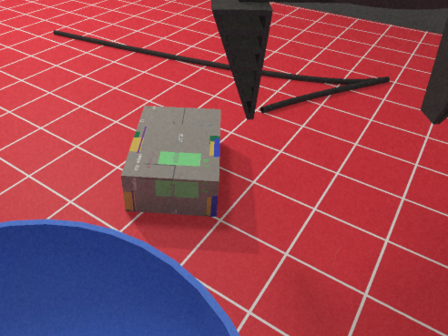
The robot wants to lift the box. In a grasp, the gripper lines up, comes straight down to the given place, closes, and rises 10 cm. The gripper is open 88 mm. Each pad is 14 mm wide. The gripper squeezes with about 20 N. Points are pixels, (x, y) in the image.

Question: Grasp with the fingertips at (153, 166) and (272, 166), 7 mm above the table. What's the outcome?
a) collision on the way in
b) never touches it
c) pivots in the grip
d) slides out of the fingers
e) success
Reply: a
